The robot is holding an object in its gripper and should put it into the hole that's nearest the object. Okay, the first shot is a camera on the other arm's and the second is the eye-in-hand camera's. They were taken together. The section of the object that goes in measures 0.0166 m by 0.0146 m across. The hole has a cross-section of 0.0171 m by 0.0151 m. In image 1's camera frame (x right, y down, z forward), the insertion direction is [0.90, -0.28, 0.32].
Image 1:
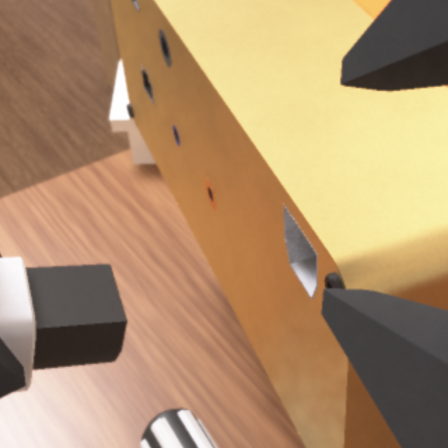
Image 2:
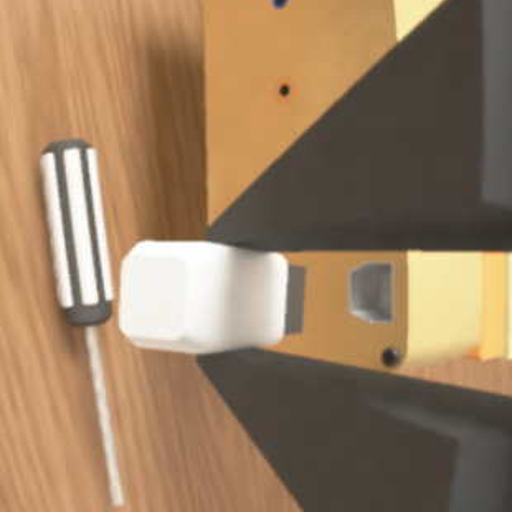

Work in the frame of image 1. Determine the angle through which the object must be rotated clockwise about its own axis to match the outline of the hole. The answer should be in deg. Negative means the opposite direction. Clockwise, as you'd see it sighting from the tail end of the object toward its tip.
-3

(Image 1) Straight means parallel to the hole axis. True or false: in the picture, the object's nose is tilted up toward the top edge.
False

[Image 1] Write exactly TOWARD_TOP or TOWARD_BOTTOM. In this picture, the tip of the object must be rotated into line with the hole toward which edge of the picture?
TOWARD_TOP

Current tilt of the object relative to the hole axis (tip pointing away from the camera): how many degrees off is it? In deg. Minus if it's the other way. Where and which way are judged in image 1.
10
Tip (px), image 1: (114, 316)
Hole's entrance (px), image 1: (300, 255)
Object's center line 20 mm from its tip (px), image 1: (10, 325)
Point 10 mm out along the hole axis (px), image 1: (258, 268)
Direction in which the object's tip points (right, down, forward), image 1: [0.88, -0.04, 0.46]
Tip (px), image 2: (278, 298)
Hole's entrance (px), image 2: (370, 292)
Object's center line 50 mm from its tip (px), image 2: (164, 296)
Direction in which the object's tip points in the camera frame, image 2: [0.53, -0.06, 0.85]
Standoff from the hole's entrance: 41.9 mm
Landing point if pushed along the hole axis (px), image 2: (369, 293)
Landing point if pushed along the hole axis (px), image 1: (301, 259)

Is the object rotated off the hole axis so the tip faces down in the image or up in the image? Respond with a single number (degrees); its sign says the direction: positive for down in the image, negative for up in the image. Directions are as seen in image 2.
2

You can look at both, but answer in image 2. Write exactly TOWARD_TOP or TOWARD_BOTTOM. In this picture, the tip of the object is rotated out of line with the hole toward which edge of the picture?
TOWARD_BOTTOM
